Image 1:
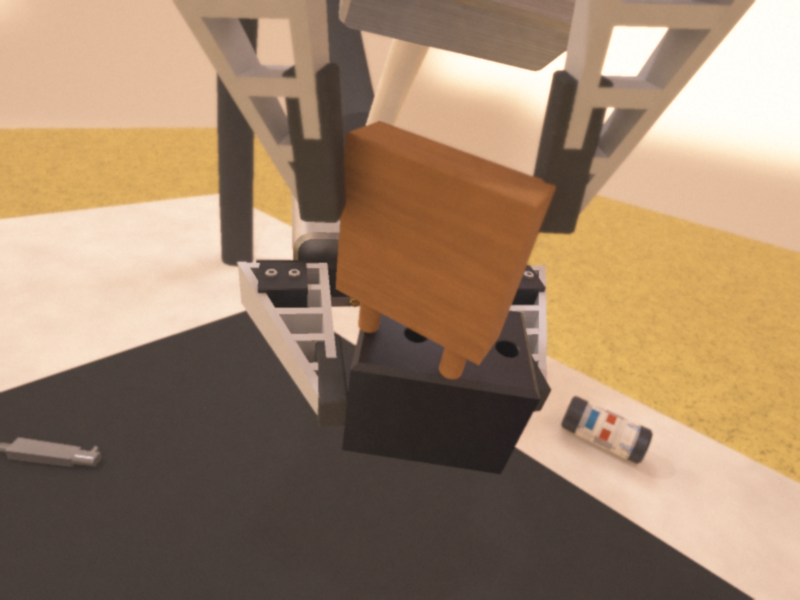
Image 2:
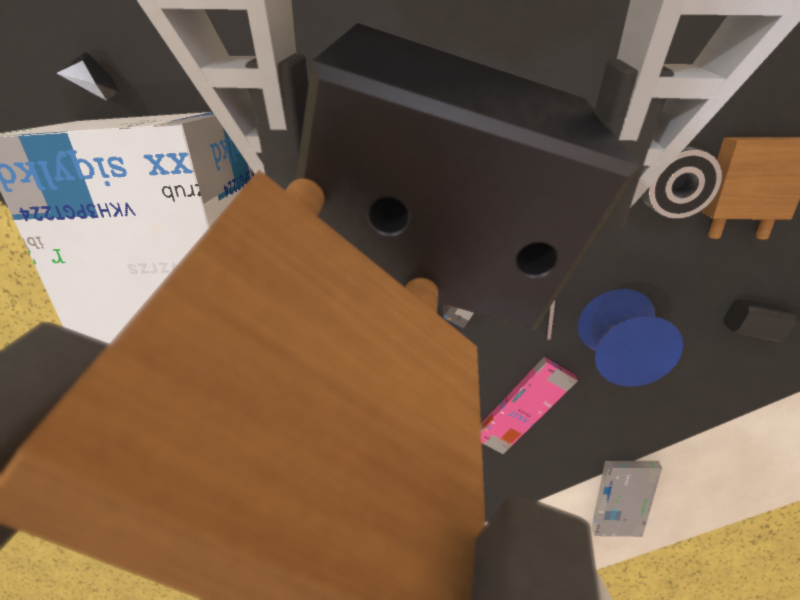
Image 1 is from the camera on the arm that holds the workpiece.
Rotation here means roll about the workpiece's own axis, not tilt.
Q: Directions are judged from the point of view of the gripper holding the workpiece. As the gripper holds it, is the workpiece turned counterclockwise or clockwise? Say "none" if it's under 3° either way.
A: Clockwise

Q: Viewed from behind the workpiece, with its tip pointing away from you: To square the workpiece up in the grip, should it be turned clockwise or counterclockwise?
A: Counterclockwise

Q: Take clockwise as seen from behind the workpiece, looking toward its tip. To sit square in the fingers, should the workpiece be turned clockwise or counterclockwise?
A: Counterclockwise
